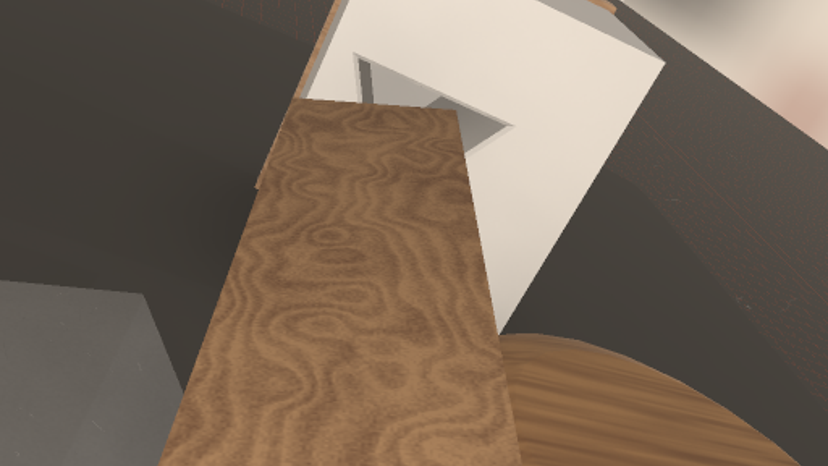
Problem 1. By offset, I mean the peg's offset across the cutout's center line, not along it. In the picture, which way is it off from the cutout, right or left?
left
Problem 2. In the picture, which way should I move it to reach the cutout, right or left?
right
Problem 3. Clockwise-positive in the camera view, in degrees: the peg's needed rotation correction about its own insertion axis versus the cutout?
21°
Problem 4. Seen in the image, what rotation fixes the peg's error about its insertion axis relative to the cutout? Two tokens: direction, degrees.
clockwise 21
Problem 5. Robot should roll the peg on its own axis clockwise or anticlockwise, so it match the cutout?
clockwise
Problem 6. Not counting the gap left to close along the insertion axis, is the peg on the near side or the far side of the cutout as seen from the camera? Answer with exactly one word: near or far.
near
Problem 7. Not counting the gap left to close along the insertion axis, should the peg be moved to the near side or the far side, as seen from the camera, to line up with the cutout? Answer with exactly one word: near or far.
far
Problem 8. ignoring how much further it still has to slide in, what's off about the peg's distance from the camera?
it's too close
